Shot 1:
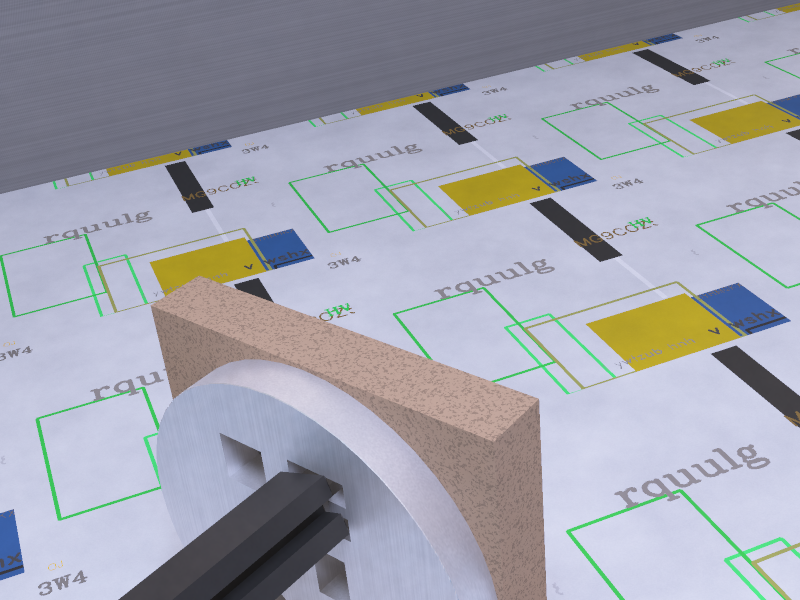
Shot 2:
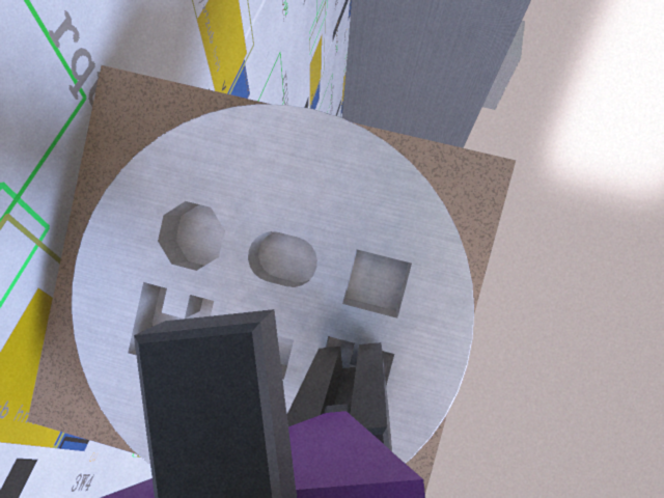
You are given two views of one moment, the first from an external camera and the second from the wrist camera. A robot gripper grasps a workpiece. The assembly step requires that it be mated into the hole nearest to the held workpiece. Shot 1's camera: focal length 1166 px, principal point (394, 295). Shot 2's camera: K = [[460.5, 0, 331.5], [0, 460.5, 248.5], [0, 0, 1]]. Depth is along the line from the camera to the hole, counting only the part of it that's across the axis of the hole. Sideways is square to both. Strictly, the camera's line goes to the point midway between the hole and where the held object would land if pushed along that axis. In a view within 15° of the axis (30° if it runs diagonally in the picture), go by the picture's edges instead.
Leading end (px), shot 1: (316, 500)
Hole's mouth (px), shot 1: (318, 500)
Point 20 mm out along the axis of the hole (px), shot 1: (283, 530)
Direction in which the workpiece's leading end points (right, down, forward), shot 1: [0.63, -0.45, 0.63]
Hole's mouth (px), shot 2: (352, 377)
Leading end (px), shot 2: (353, 375)
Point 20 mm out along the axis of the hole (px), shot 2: (350, 394)
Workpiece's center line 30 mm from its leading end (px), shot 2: (349, 401)
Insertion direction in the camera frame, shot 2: [0.09, -0.05, 0.99]
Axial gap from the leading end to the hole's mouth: 0.4 mm
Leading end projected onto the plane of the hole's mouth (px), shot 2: (353, 375)
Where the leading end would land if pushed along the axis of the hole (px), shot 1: (317, 499)
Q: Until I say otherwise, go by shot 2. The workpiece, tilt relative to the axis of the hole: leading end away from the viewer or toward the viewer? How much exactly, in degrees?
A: Away, 1°
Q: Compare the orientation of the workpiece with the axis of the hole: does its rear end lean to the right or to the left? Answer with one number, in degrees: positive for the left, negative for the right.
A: 0
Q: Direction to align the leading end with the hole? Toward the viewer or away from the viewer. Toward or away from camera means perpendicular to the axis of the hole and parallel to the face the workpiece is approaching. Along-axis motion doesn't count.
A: Away
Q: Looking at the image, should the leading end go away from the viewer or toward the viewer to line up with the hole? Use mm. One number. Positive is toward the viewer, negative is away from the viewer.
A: -0.9
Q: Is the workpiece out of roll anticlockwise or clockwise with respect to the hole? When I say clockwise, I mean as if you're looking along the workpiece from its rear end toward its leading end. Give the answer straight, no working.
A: Anticlockwise
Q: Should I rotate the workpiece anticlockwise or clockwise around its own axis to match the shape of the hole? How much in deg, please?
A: Clockwise, 21°
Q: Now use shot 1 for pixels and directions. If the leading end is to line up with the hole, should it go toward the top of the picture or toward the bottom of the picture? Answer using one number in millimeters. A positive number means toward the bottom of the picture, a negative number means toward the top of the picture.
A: +0.7
